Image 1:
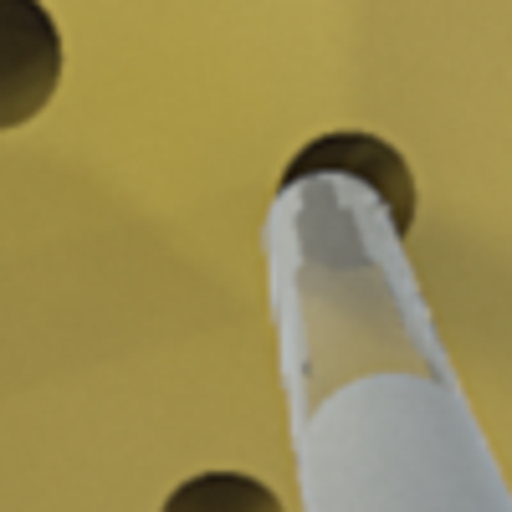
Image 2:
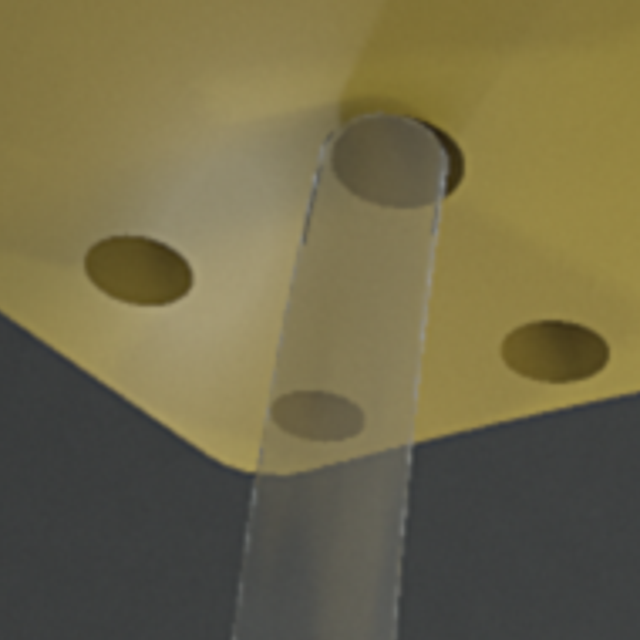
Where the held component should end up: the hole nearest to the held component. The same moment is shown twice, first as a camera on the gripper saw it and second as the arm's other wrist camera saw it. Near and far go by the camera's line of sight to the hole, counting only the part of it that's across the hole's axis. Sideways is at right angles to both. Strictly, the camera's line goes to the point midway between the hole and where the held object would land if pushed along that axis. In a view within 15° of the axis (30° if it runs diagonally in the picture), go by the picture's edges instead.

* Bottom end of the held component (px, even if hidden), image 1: (327, 235)
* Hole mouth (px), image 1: (347, 200)
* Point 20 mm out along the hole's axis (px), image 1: (373, 276)
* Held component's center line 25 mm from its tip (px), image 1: (355, 336)
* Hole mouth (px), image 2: (397, 163)
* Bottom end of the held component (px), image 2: (384, 154)
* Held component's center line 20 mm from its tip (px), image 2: (352, 338)
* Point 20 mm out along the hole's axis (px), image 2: (363, 341)
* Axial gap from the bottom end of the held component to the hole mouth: 2 mm
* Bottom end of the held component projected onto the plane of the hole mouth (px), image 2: (387, 140)
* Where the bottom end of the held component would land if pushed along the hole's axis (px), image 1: (325, 229)
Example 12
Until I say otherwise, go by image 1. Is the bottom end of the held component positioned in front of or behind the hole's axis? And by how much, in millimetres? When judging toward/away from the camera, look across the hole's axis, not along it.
2 mm behind
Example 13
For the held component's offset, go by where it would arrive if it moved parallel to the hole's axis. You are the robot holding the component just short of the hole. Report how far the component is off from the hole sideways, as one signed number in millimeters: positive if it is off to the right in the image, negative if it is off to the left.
-2 mm
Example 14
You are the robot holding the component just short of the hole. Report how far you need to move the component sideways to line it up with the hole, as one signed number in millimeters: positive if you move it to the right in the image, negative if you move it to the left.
+2 mm
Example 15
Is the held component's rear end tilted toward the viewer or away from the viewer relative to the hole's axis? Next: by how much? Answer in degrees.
1 degree toward
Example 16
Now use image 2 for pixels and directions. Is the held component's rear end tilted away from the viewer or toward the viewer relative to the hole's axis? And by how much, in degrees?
0 degrees
